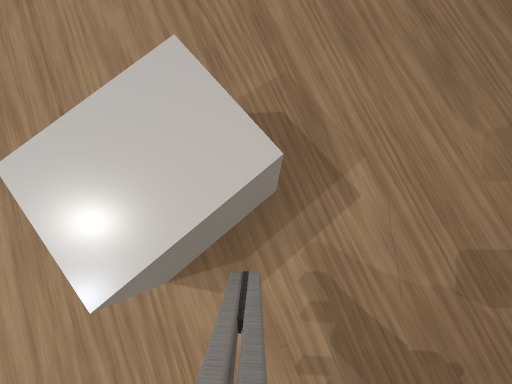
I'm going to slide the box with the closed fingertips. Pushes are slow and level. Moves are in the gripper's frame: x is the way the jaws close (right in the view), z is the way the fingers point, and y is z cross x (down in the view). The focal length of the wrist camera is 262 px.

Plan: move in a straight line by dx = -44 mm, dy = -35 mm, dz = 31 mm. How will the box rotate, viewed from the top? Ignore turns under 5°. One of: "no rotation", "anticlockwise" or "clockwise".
no rotation

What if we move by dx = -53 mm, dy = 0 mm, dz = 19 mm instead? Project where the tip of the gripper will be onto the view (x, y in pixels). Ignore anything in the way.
(161, 249)

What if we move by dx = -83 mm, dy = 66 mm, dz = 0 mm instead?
(124, 341)
